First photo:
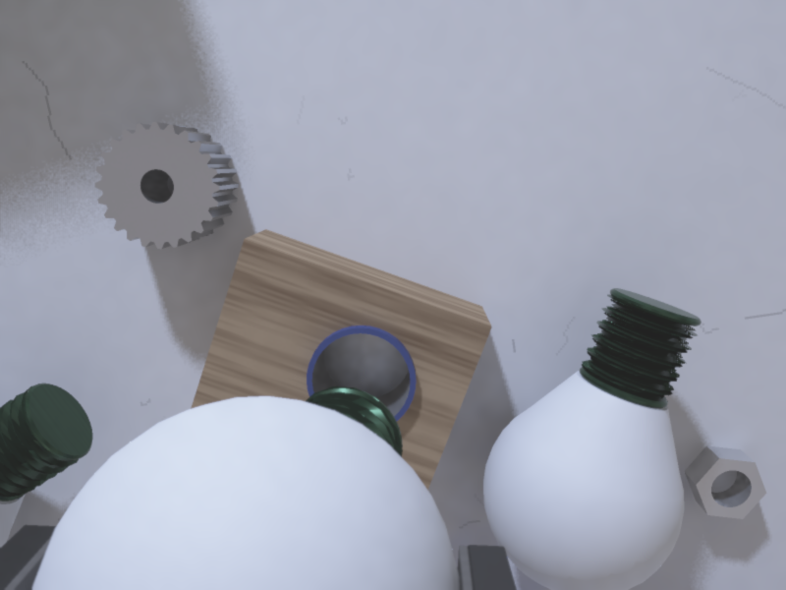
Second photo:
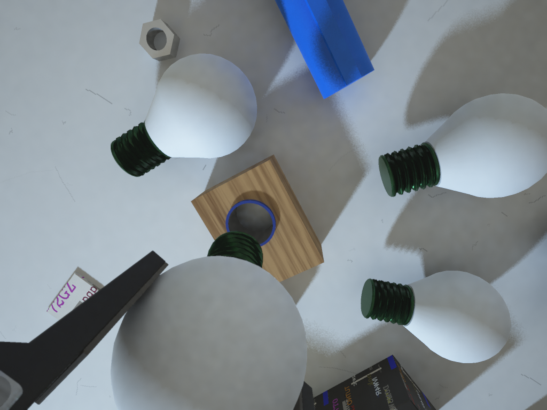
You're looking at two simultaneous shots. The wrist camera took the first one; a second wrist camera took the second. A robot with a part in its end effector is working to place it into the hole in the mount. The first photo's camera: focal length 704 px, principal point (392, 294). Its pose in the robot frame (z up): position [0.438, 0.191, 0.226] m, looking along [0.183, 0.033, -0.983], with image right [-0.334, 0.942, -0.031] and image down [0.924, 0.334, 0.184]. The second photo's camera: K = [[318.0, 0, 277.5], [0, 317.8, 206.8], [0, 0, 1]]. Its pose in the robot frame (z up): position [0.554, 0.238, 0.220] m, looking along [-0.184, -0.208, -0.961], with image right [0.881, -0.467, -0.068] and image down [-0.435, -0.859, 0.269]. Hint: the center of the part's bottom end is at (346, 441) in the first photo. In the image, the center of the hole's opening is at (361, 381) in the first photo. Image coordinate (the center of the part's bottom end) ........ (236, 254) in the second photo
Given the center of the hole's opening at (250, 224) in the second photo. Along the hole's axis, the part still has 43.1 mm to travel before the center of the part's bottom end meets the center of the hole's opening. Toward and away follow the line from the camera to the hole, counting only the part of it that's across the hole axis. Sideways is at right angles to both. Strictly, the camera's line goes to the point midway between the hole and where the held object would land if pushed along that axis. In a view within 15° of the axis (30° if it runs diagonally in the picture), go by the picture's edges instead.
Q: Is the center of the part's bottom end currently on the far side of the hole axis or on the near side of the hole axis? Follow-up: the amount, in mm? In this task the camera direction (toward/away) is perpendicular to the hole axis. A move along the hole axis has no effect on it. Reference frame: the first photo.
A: 0.0 mm

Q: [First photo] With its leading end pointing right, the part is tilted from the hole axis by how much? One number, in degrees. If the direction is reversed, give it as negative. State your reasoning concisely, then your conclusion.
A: Leading end at (346, 441)
50 mm back along its center line: (275, 568)
If it were straight, that would be at (313, 573)
The difference has a component of 38.4 px left
At about 6.77 px/mm, that's 38.4 / 6.77 = 5.7 mm
Its rear end leans asin(5.7 / 50) = 7° that way, so its leading end points right
So: 7

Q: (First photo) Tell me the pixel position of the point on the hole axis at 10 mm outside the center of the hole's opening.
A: (358, 392)

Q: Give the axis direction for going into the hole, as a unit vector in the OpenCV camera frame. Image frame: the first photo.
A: [0.03, -0.18, 0.98]

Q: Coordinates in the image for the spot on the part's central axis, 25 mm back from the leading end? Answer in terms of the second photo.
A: (229, 284)

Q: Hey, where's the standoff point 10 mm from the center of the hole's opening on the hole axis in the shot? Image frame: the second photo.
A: (247, 230)

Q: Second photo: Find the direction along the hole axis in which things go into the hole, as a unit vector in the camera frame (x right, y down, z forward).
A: [0.07, -0.27, 0.96]

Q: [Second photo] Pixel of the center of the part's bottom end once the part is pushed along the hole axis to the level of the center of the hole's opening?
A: (250, 224)

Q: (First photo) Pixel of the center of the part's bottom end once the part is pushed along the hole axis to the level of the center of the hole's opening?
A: (361, 381)
